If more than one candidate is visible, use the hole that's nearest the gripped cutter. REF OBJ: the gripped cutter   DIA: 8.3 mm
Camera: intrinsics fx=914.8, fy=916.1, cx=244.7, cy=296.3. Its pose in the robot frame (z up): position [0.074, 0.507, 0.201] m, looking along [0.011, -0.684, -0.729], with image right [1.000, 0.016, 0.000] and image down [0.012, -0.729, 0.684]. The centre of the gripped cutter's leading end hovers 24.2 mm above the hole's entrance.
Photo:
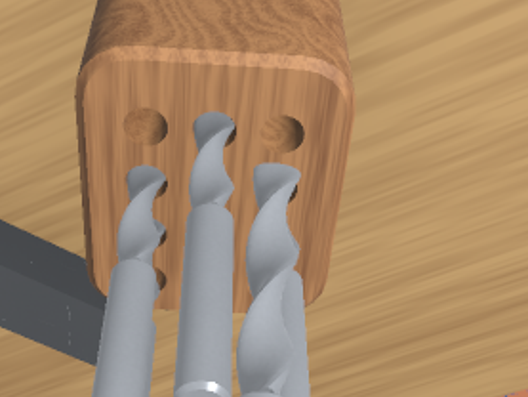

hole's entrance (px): (282, 134)
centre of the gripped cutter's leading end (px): (277, 172)
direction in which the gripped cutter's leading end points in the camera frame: [0.06, -0.70, 0.71]
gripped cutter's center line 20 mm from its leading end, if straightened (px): (280, 246)
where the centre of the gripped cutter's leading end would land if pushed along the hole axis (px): (273, 98)
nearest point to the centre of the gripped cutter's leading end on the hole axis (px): (286, 209)

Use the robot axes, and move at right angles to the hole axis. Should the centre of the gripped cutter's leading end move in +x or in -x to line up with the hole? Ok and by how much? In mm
+x, 2 mm

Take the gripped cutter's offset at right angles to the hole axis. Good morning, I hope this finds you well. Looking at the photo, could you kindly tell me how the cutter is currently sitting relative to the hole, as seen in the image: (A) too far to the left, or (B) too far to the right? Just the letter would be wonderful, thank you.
A

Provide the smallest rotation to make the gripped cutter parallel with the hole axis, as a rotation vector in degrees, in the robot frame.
[-2, 4, 0]

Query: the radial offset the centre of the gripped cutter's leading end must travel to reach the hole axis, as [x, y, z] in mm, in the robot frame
[1.9, -8.2, 0.0]

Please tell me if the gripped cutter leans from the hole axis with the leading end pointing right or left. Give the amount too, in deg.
right, 4°

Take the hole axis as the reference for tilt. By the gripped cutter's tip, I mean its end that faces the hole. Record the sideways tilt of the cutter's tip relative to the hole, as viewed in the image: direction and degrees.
Right, 4°

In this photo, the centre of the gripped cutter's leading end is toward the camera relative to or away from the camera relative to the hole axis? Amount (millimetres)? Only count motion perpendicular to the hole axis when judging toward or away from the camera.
toward, 8 mm
